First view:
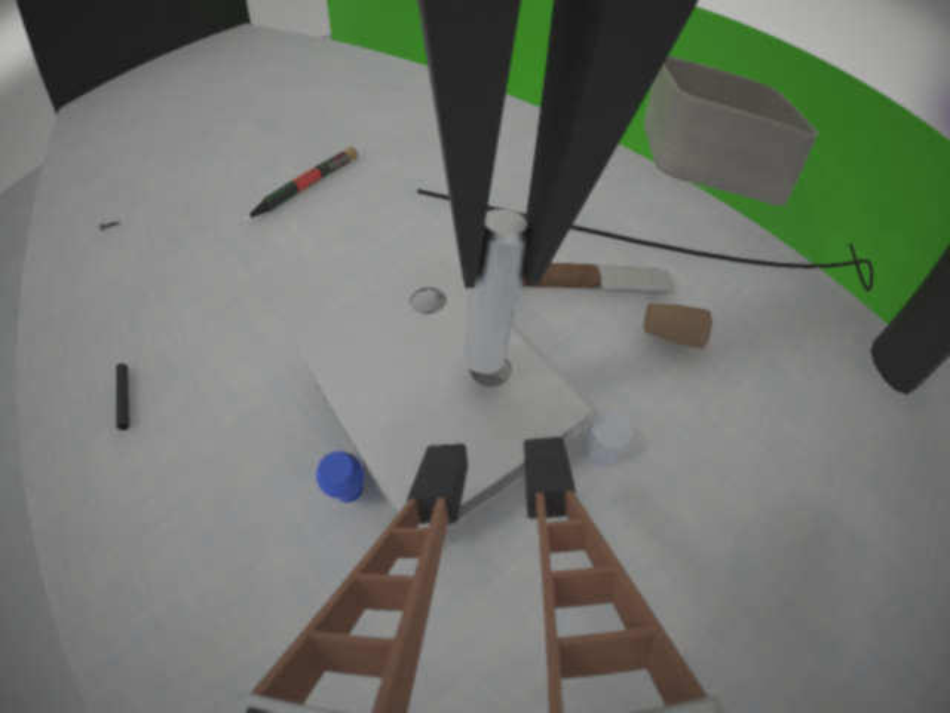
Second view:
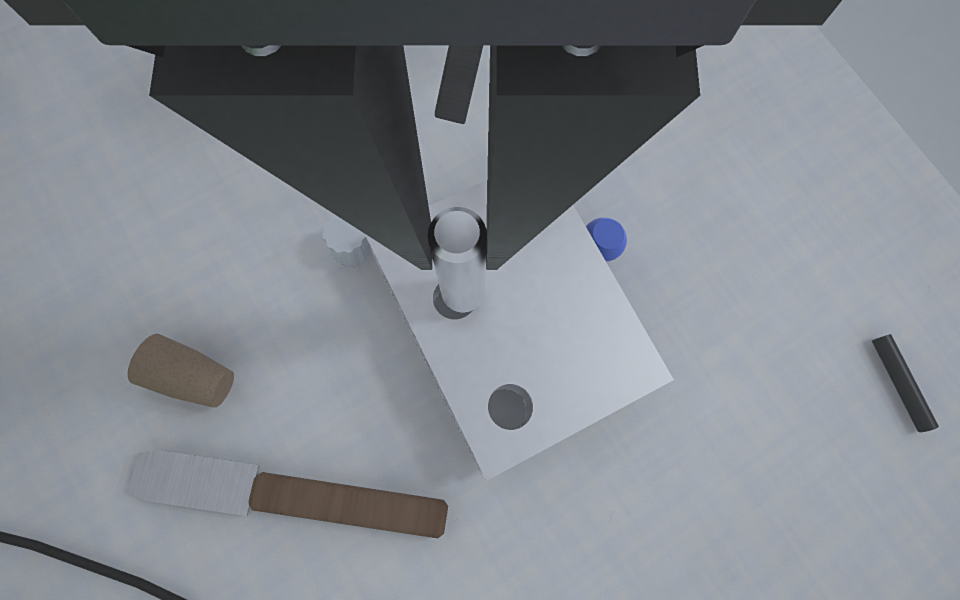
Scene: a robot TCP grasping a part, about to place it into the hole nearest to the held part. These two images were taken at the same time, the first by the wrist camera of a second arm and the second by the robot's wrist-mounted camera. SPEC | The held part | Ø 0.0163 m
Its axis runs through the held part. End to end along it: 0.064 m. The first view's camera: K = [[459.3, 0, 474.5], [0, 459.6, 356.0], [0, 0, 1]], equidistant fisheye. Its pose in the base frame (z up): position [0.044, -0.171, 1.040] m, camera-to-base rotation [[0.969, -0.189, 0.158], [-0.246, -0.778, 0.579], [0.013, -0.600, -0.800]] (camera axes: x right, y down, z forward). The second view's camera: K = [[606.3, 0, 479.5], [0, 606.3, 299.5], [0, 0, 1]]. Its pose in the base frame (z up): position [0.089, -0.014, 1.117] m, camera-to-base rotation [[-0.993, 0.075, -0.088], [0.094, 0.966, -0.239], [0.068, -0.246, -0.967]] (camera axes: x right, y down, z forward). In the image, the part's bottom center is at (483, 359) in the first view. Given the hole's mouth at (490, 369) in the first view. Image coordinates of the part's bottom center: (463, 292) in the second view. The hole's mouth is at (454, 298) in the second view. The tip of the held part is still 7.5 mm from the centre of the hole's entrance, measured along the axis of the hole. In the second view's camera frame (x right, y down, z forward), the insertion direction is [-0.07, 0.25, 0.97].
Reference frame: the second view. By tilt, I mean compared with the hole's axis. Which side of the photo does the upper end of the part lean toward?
The left.

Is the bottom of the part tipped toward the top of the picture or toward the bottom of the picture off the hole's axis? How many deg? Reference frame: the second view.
up, 0.2 degrees
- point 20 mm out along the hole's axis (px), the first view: (492, 337)
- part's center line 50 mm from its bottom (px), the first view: (499, 259)
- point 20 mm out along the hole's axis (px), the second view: (456, 284)
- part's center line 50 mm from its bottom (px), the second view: (458, 248)
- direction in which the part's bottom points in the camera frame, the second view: [0.00, 0.24, 0.97]
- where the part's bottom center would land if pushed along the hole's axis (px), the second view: (462, 297)
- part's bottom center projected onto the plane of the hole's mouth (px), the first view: (483, 370)

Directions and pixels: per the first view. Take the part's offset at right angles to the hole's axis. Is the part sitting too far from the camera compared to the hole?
No

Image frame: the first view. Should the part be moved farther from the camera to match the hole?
Yes

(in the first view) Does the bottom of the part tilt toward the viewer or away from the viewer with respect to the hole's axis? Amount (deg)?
toward, 1.1 degrees

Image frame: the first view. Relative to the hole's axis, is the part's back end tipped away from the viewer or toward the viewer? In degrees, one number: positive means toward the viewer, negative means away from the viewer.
-1.1

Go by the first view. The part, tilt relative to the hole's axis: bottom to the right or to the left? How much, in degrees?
left, 3.7 degrees

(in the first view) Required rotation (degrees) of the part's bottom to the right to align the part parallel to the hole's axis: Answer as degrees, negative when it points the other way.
3.7
